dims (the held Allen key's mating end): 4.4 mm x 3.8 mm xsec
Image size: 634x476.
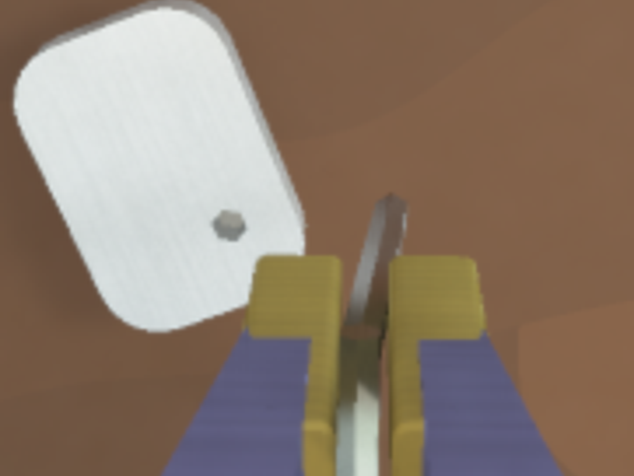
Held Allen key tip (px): (391, 209)
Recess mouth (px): (229, 225)
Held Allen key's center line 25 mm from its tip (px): (377, 272)
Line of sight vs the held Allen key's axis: 16°
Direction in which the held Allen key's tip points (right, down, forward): [0.09, -0.33, 0.94]
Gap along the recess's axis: 10.0 mm
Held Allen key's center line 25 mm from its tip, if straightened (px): (395, 289)
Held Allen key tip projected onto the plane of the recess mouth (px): (390, 183)
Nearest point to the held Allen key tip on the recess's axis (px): (223, 254)
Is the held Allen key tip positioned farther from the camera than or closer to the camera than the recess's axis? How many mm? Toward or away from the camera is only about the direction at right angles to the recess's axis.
7.8 mm closer
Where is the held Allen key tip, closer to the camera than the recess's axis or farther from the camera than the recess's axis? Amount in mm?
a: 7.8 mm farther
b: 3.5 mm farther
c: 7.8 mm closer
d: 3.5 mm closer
c
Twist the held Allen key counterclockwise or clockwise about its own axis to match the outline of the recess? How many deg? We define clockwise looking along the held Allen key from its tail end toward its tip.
21° counterclockwise
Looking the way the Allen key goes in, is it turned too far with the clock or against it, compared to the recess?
With it
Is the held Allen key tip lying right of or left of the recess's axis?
Right
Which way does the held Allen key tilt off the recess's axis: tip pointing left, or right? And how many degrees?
5° right
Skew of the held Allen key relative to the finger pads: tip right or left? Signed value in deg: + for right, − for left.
4
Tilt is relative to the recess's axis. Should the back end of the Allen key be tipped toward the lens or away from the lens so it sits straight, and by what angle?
Away from the lens, 4°
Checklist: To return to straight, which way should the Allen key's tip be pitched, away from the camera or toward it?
The tip should be pitched 4° toward the camera.
